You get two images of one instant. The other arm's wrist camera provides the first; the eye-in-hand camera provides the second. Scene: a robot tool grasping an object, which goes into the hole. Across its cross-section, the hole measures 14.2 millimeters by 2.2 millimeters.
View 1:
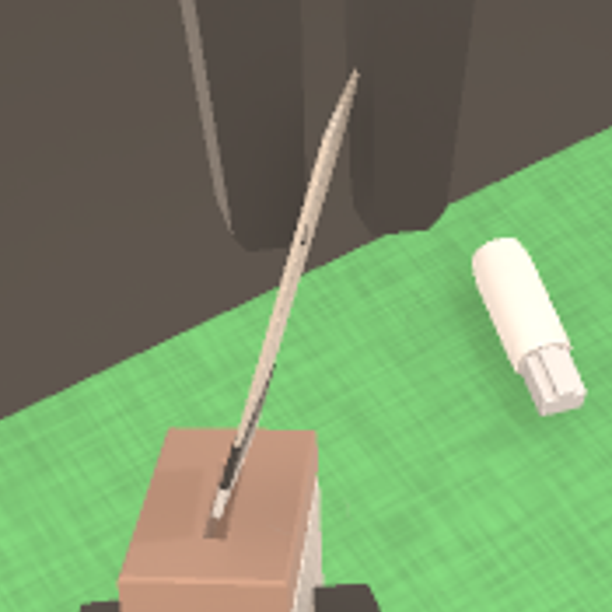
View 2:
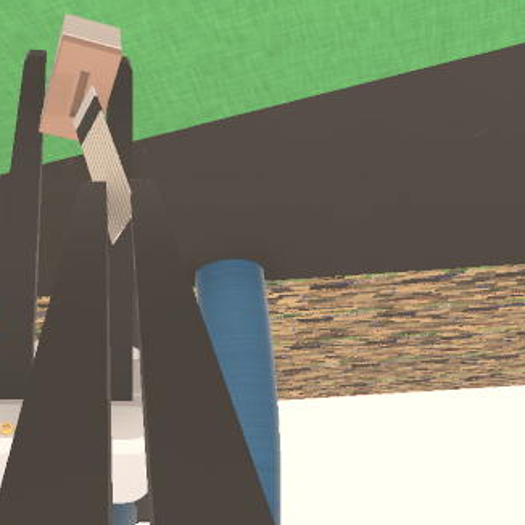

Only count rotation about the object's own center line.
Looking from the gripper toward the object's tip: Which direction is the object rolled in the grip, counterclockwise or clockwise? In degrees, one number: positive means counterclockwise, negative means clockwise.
-26.8
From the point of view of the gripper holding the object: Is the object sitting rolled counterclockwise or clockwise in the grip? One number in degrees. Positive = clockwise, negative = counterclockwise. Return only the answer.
26.8
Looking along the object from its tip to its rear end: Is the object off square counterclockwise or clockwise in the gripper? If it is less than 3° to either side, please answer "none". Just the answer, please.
counterclockwise
